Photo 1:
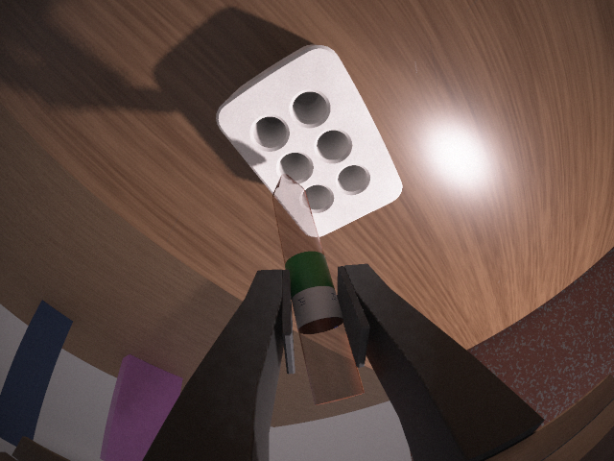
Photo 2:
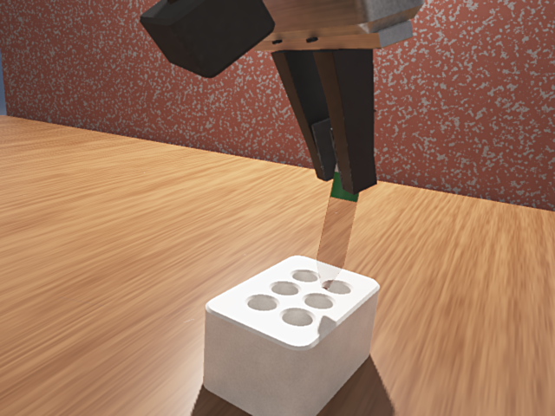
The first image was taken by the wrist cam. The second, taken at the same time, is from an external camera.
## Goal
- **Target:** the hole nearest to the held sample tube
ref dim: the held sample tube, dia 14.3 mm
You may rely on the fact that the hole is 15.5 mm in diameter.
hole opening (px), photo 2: (319, 300)
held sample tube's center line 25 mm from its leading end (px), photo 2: (334, 240)
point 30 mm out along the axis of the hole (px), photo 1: (296, 201)
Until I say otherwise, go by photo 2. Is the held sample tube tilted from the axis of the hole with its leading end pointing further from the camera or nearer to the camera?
nearer
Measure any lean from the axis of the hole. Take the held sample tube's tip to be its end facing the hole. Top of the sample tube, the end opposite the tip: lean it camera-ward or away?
Camera-ward
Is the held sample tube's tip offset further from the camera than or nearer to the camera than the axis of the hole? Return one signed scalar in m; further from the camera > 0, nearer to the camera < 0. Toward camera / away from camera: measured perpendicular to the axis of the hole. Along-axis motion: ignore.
-0.004
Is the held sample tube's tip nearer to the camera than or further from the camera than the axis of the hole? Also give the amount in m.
0.004 m nearer
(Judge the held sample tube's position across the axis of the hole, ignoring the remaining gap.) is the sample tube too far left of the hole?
no
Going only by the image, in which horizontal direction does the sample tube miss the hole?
Rightward
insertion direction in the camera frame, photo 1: [-0.06, -0.63, 0.77]
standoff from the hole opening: 0.010 m
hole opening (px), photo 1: (294, 168)
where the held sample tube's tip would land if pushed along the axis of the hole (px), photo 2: (322, 305)
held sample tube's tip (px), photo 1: (284, 176)
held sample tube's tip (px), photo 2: (324, 288)
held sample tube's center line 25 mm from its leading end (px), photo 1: (294, 217)
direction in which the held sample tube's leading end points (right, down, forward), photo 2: [-0.20, 0.98, 0.07]
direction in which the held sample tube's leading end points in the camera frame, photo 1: [-0.21, -0.77, 0.61]
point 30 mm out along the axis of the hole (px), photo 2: (324, 248)
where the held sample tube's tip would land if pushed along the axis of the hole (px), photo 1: (284, 167)
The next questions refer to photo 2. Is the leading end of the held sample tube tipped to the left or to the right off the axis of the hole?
left
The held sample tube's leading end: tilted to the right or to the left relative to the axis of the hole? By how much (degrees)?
5.5° left
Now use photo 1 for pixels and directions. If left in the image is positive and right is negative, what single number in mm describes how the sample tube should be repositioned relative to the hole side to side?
-5 mm
